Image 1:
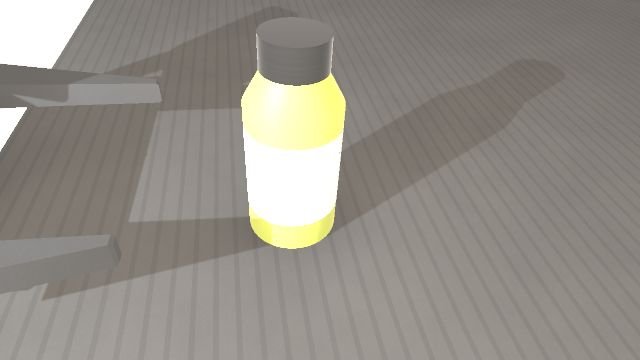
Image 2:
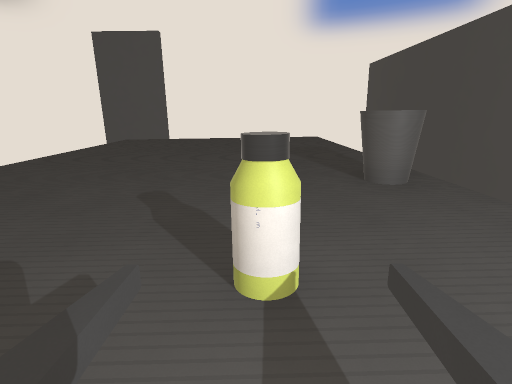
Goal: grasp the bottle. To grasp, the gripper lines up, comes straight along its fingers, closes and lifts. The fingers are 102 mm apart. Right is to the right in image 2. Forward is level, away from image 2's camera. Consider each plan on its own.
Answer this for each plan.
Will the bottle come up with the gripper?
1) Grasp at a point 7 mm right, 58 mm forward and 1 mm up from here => Yes
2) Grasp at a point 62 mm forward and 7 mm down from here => Yes
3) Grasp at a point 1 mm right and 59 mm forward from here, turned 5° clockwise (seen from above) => Yes
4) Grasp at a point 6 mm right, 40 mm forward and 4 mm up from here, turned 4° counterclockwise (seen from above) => No
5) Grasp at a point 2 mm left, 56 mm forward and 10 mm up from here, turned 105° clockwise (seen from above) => Yes
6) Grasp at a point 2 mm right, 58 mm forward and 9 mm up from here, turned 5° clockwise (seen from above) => Yes
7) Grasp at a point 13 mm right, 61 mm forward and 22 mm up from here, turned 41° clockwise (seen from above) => Yes
